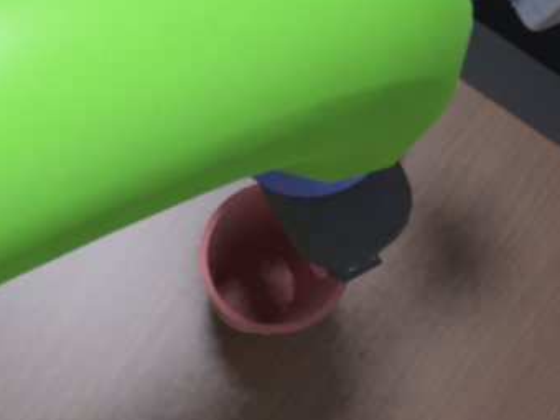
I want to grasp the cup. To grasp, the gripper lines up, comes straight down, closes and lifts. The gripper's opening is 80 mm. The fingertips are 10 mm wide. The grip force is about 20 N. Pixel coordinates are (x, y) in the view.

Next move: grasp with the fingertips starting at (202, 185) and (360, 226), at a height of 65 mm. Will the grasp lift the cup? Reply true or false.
false
